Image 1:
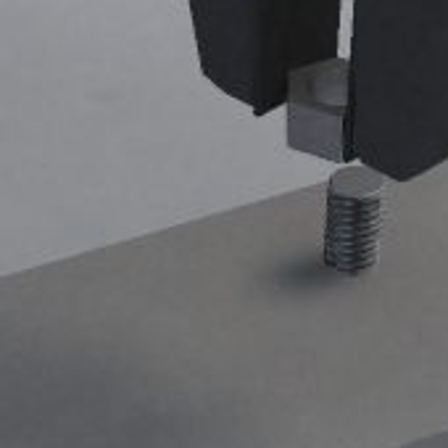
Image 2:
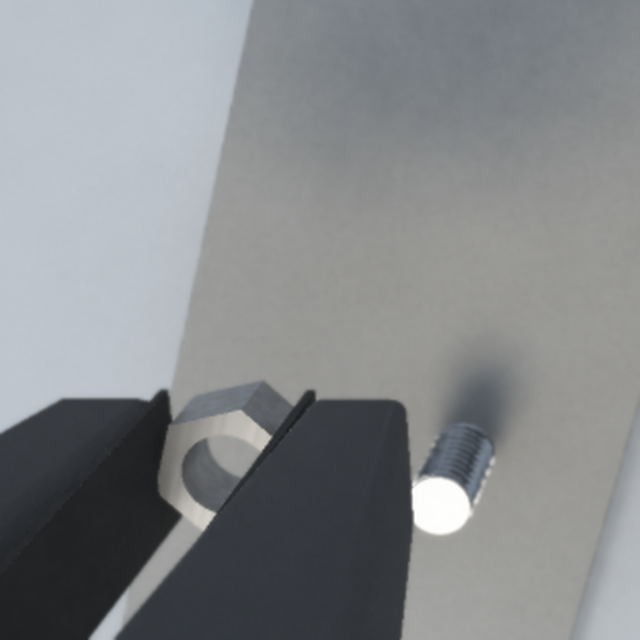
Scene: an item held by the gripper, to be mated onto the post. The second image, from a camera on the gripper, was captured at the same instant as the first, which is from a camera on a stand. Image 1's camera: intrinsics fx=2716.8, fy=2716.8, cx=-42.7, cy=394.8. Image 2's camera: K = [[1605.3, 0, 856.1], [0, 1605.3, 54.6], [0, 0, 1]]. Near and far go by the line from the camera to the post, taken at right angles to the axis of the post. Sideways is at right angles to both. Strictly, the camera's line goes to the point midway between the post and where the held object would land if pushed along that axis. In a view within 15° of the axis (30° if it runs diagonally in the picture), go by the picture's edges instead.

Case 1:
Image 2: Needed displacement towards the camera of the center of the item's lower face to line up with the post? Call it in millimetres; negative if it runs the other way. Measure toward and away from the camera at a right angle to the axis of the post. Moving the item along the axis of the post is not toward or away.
-8.0
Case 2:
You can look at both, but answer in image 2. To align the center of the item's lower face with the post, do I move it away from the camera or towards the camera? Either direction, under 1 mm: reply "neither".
away
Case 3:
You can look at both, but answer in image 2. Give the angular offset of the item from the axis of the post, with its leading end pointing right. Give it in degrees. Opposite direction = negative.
0
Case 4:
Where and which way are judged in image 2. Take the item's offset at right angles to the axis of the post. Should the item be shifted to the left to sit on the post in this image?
No
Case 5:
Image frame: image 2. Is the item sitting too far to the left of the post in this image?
Yes
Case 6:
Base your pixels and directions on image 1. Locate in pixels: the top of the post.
[357, 179]
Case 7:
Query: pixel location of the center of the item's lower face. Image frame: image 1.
[337, 134]
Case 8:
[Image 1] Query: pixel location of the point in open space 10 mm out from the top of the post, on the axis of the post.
[363, 95]
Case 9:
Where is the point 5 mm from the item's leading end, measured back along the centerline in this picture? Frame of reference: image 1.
[340, 87]
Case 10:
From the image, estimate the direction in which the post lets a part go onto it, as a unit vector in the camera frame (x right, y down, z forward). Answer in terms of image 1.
[0.03, 0.80, 0.61]
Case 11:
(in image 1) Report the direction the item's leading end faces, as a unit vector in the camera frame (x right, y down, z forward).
[0.03, 0.80, 0.60]
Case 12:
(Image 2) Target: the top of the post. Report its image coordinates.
[438, 506]
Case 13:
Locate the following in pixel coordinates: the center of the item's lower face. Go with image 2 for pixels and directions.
[250, 441]
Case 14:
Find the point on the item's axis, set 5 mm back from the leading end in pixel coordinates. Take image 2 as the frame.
[226, 474]
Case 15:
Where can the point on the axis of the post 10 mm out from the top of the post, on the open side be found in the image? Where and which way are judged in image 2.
[408, 569]
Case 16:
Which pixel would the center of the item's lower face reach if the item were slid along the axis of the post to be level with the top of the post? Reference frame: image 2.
[318, 350]
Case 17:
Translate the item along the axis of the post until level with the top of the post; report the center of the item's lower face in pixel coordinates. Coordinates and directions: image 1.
[327, 277]
